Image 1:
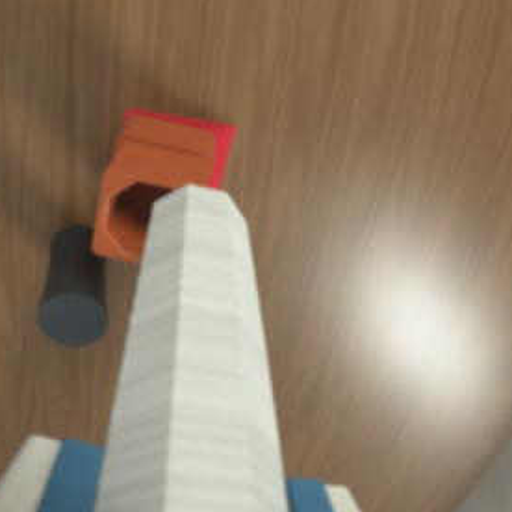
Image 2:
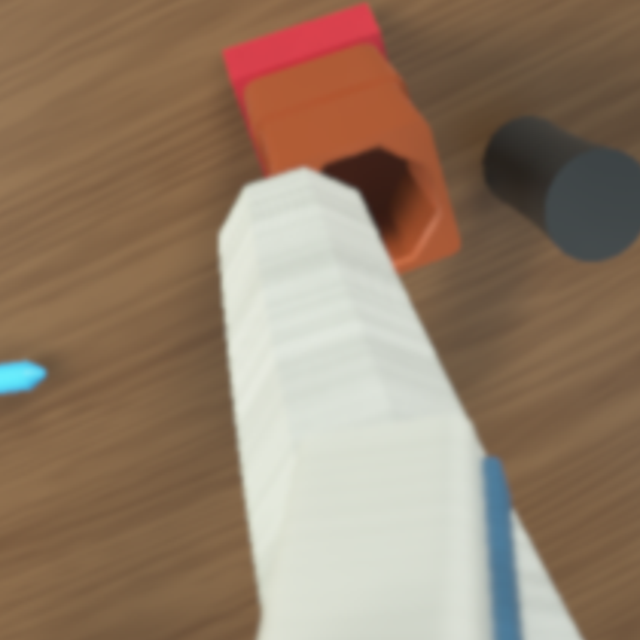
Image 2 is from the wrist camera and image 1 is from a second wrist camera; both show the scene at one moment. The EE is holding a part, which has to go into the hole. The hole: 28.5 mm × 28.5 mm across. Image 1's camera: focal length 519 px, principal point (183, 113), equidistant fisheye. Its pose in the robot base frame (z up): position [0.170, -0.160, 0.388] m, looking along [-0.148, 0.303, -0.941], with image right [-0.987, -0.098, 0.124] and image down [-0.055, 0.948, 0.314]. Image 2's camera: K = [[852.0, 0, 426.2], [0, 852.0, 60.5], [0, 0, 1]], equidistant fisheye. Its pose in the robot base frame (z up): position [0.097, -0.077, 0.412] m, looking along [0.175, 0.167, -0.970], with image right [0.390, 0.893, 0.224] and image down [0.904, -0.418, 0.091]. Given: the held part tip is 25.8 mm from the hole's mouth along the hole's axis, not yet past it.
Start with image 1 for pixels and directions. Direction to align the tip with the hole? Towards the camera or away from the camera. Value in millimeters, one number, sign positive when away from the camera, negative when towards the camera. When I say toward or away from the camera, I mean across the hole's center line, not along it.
16.2

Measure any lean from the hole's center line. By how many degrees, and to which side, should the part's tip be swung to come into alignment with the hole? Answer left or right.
2 degrees, right

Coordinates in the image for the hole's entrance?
(147, 223)

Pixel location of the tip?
(196, 227)

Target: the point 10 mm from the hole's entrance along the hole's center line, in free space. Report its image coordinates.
(143, 237)

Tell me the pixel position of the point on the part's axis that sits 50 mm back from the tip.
(192, 343)

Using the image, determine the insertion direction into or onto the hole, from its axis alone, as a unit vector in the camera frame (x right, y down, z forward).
[0.07, -0.28, 0.96]

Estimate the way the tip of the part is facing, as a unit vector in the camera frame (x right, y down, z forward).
[0.03, -0.27, 0.96]

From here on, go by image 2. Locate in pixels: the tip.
(296, 237)

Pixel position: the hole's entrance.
(371, 213)

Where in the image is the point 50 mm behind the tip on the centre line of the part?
(342, 401)

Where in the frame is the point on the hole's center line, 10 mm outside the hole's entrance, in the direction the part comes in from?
(381, 234)

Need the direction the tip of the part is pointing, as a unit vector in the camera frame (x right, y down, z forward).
[-0.26, -0.25, 0.93]

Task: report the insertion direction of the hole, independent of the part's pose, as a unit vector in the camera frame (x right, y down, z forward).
[-0.28, -0.28, 0.92]

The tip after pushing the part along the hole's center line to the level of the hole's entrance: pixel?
(279, 180)

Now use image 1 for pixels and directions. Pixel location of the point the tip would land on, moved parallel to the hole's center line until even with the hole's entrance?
(200, 190)
